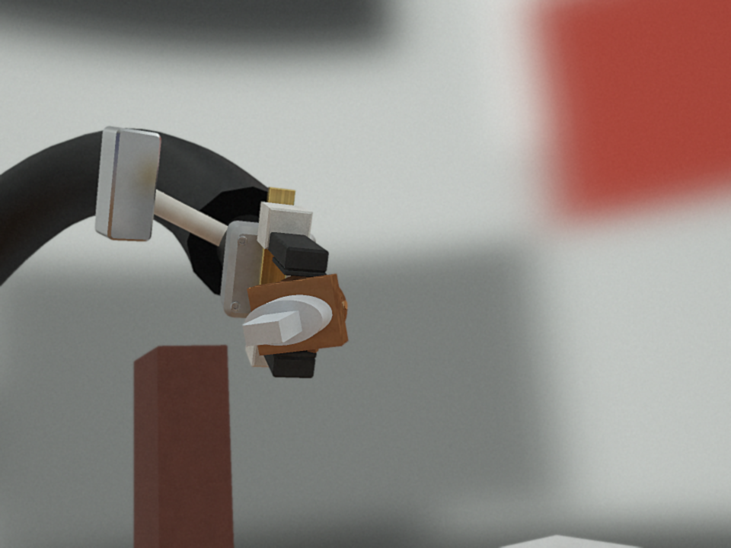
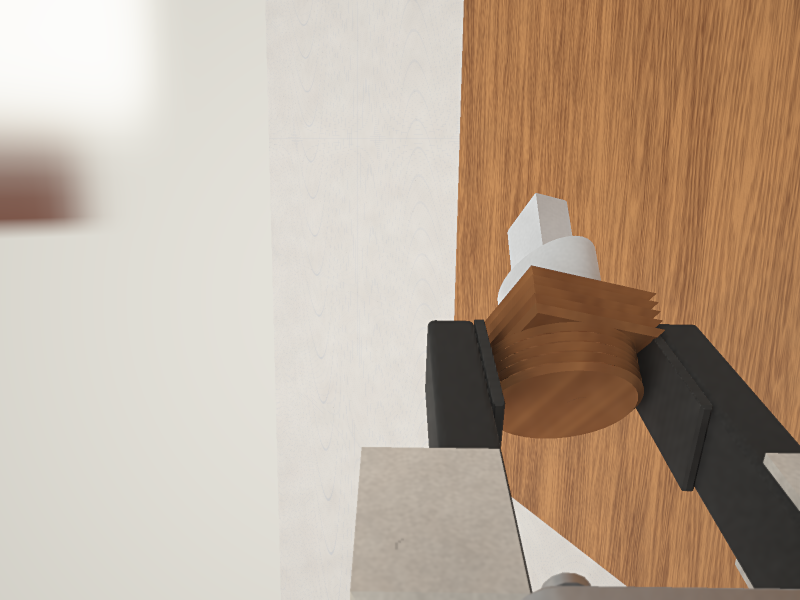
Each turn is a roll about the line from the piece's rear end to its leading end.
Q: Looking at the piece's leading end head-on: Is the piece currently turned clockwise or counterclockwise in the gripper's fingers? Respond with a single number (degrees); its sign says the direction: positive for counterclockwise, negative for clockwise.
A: 18

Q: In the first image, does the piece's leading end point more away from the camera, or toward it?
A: toward
